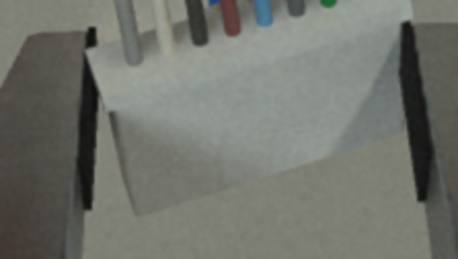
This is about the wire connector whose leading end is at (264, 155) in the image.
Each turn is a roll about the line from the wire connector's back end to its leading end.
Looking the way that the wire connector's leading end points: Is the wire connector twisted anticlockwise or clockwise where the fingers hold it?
anticlockwise
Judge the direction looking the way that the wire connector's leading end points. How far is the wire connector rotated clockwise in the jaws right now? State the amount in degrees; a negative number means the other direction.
-16.9
